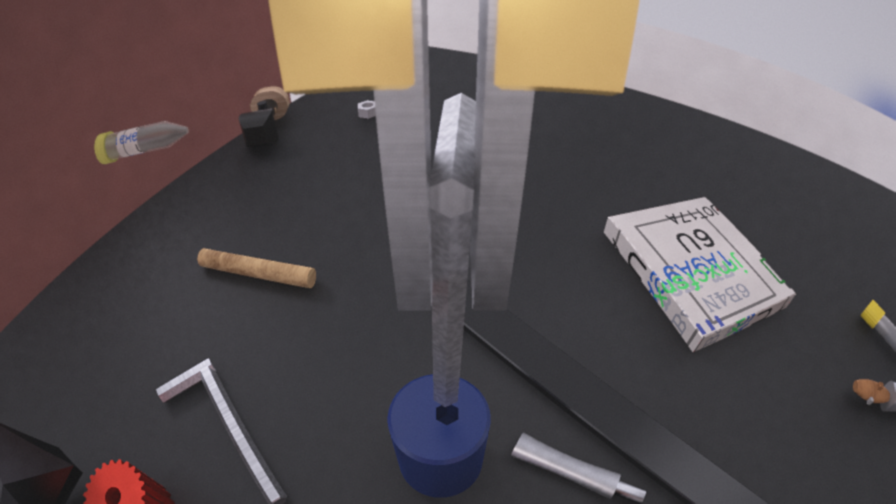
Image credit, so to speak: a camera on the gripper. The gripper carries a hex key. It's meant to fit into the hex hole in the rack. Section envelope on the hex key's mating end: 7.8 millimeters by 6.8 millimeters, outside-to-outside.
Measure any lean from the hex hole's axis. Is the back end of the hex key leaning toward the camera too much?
Yes
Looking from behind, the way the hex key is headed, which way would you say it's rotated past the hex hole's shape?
Clockwise.
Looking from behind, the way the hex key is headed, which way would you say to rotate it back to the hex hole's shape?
Counterclockwise.
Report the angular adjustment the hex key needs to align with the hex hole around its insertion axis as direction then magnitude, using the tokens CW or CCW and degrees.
CCW 4
